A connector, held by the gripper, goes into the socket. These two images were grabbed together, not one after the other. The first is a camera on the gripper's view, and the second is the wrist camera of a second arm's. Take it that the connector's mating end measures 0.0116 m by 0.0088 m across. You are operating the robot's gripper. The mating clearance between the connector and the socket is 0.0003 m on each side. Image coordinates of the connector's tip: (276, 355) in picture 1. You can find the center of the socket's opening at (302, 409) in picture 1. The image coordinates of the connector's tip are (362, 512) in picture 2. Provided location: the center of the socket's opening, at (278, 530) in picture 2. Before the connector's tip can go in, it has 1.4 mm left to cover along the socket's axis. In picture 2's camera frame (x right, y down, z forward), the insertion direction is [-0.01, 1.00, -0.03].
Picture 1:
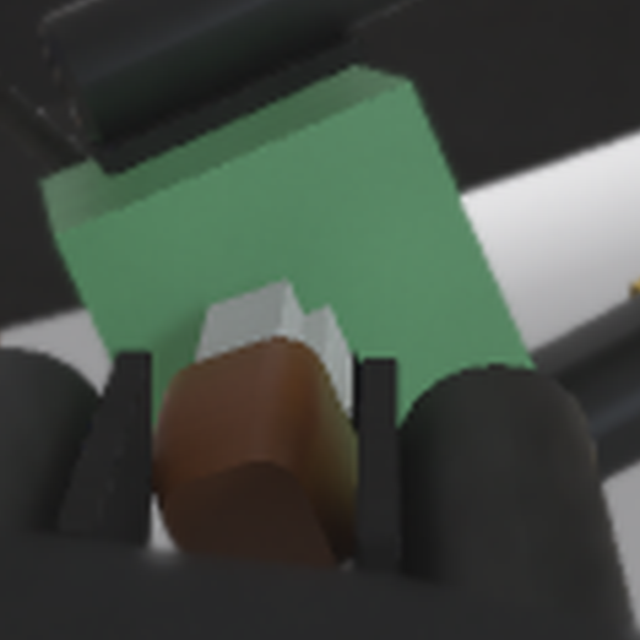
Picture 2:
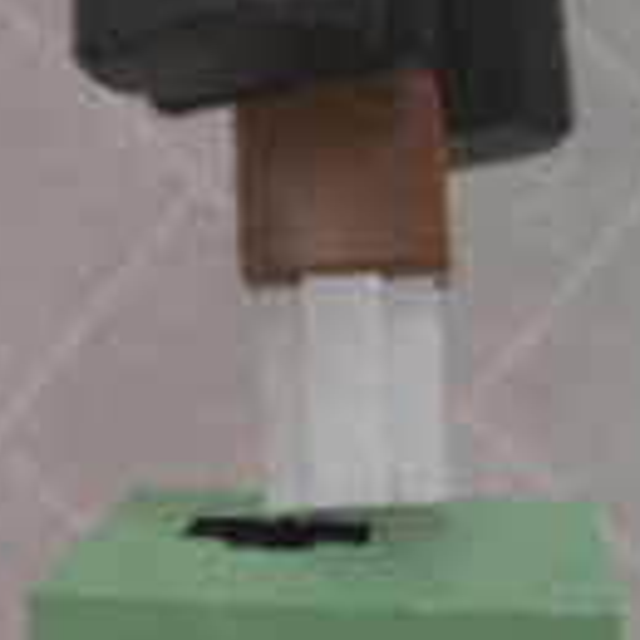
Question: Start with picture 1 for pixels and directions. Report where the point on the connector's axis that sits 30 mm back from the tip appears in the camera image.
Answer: (251, 523)

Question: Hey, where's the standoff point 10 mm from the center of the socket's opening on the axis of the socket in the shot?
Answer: (323, 438)

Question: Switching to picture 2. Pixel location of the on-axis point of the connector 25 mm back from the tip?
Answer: (340, 142)

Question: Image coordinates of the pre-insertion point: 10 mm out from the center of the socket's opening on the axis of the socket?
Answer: (280, 380)

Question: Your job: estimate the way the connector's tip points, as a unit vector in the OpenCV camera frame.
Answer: [0.06, 0.96, -0.28]

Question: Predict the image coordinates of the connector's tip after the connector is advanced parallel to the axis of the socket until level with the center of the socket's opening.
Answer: (361, 532)

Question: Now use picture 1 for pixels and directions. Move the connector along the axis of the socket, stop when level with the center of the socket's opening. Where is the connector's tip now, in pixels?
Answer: (273, 351)

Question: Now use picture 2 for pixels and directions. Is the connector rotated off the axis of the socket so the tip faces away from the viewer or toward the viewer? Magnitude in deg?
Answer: toward, 14.8°

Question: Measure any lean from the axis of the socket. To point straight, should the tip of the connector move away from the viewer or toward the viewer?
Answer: away

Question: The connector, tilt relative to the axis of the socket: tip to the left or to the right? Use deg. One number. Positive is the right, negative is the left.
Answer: 3.8

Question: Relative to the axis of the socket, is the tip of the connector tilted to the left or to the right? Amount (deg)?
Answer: right, 3.8°

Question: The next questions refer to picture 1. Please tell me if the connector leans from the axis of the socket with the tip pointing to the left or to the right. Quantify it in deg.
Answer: right, 11.1°

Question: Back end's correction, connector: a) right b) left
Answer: a
